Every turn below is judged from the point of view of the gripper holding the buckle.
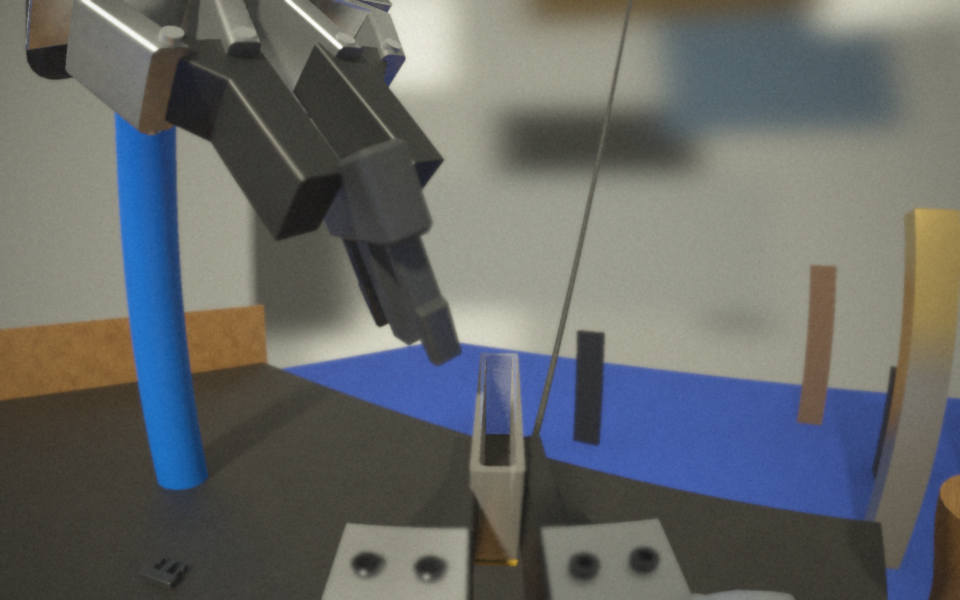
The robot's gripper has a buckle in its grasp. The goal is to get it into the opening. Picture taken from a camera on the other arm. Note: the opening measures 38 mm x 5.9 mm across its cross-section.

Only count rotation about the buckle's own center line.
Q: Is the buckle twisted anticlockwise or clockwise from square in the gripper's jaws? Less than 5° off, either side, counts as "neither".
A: Clockwise
